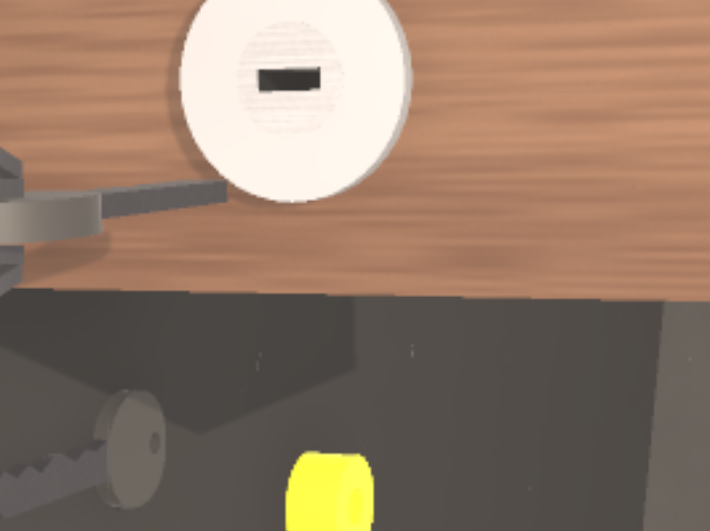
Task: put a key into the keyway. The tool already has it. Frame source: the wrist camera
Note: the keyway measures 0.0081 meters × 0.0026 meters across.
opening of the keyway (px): (289, 79)
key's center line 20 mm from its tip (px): (117, 200)
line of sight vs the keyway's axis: 24 degrees
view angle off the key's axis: 27 degrees
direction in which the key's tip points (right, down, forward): [0.38, -0.07, 0.92]
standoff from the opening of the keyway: 15 mm
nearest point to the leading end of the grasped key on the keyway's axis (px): (232, 77)
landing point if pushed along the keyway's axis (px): (265, 183)
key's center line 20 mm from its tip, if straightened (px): (116, 200)

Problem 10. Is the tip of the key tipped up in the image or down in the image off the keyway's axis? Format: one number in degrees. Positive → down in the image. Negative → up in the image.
0

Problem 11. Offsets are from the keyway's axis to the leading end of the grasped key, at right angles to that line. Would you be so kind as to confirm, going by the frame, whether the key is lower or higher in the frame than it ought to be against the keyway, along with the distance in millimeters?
Lower, 12 mm

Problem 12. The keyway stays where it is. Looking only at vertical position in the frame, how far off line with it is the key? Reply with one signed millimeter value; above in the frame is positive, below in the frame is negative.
-12 mm

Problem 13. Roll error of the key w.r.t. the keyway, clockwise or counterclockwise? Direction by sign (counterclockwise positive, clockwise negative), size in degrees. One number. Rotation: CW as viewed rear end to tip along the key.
0

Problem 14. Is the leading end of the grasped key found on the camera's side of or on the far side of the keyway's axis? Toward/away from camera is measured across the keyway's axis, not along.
far side

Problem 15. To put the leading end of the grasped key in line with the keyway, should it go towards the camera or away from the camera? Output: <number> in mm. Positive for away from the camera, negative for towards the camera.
-4
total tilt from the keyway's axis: 0 degrees
